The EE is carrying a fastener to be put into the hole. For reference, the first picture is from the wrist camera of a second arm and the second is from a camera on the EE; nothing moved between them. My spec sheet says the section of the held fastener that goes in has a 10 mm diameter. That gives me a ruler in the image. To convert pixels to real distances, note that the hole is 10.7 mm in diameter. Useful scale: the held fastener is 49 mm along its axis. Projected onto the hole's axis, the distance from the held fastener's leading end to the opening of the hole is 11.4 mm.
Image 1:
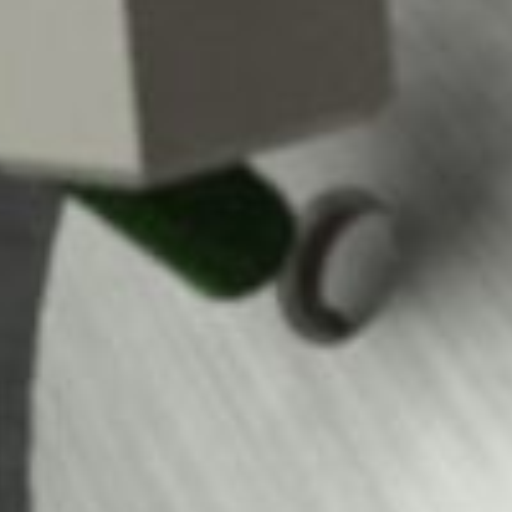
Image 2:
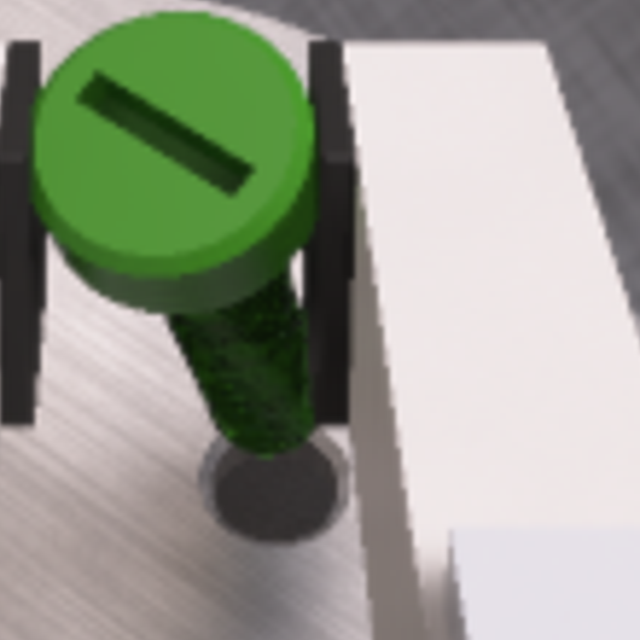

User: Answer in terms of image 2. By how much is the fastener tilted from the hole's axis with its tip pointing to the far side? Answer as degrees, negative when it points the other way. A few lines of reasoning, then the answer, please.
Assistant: Tip at (269, 399)
30 mm back along its center line: (210, 250)
If it were straight, that would be at (280, 167)
The difference has a component of 77.6 px to the near side
At about 11.22 px/mm, that's 77.6 / 11.22 = 6.9 mm
Its rear end leans asin(6.9 / 30) = 13° that way, so its tip points to the far side
Final answer: 13

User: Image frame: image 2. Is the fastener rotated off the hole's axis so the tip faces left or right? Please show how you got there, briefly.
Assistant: Tip at (269, 399)
30 mm back along its center line: (210, 250)
If it were straight, that would be at (280, 167)
The difference has a component of 64.8 px left
At about 14.1 px/mm, that's 64.8 / 14.1 = 4.6 mm
Its rear end leans asin(4.6 / 30) = 9° that way, so its tip points right
Final answer: right

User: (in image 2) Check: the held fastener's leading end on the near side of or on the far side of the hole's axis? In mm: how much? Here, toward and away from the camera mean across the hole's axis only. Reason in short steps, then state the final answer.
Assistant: Image 2: tip at (269, 399), hole at (275, 479)
Image 1: tip at (242, 243), hole at (334, 265)
Let g be the gap along the axis, d the offset away from image 2's camera, and s the offset to the right in image 2
s ≈ -0.9 mm
In image 2 it looks 6.3 mm out along the axis: 0.52 g + 0.85 d = 6.3
In image 1 it looks 7.1 mm out along the axis: 0.68 g - 0.03 d + 0.74 s = 7.1
Solving: g = 11.4 mm, d = 0.4 mm
Final answer: 0.4 mm to the far side
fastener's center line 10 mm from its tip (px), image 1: (174, 189)
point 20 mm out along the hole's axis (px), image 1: (154, 213)
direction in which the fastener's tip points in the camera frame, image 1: [0.45, 0.47, 0.76]
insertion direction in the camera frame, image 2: [0.00, 0.67, 0.74]
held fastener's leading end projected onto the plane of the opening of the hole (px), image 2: (265, 475)
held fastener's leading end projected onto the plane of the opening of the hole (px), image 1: (341, 272)
